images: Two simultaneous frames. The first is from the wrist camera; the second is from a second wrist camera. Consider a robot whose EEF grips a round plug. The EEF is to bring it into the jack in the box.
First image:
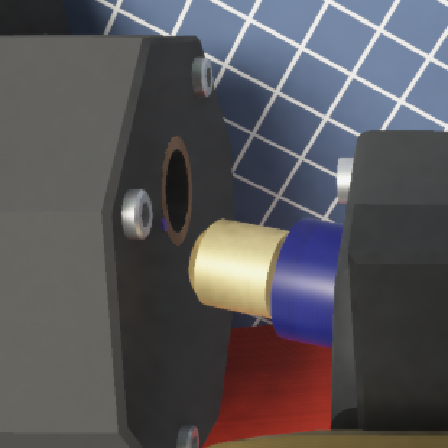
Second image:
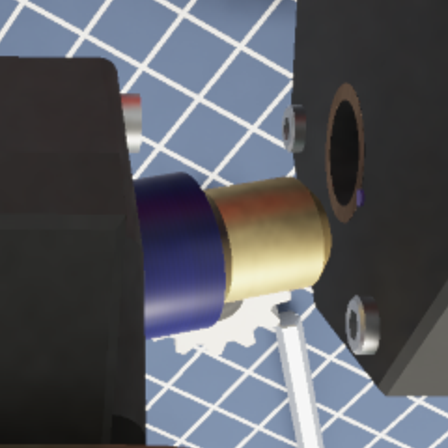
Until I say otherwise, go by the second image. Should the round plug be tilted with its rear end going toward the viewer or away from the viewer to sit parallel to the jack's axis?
Away

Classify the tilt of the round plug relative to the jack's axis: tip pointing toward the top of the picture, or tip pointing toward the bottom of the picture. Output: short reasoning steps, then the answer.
Tip at x=311, y=228
10 mm back along its center line: x=226, y=243
If it were straight, that would be at x=219, y=228
The difference has a component of 14.6 px toward the bottom of the picture
At about 9.28 px/mm, that's 14.6 / 9.28 = 1.6 mm
Its rear end leans asin(1.6 / 10) = 9° that way, so its tip points toward the top of the picture
So: Up

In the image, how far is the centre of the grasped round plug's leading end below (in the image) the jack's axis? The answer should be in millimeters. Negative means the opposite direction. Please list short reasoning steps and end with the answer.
Tip at x=311, y=228, jack at x=344, y=153
Gap along the axis ≈ 7.4 mm
Pushed straight in, it lands at x=378, y=229
Its miss has a component of 75.8 px toward the bottom of the picture
Scale that way ≈ 8.73 px/mm
Offset = 75.8 / 8.73 = 8.7 mm
So: 8.7

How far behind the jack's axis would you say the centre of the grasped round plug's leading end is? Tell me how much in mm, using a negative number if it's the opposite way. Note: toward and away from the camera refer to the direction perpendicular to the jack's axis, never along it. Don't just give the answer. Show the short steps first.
The second image: tip at x=311, y=228, jack at x=344, y=153
The first image: tip at x=204, y=259, jack at x=177, y=191
Let g be the gap along the axis, d the offset away from the second image's camera, and s the offset downward in the second image
s ≈ 8.7 mm
In the second image it looks 3.3 mm out along the axis: 0.96 g + 0.26 d - 0.01 s = 3.3
In the first image it looks 9.6 mm across the axis (down is positive): -0.93 d - 0.38 s = 9.6
Solving: g = 7.3 mm, d = -13.9 mm
So: -13.9

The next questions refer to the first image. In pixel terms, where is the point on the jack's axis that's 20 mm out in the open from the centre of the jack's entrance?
x=307, y=191

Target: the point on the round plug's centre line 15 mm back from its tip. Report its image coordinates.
x=303, y=279

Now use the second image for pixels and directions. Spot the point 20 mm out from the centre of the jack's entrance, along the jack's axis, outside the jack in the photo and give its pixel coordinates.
x=178, y=152

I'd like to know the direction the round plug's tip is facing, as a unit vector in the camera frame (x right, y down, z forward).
[0.96, -0.15, 0.23]

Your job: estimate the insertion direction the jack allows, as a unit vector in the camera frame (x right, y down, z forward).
[1.00, 0.01, 0.00]

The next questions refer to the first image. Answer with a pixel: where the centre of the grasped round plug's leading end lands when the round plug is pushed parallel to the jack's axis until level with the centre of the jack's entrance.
x=151, y=259
